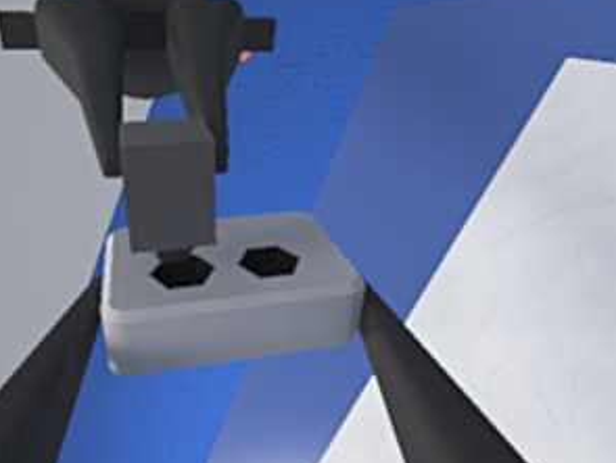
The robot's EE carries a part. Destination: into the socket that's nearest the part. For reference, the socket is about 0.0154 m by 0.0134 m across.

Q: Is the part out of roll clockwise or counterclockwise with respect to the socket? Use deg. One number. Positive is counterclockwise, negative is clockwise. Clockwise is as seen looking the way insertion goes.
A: 0
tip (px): (172, 252)
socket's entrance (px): (182, 270)
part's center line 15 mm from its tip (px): (168, 190)
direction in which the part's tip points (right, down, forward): [0.00, 0.90, 0.44]
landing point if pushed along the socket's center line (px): (173, 270)
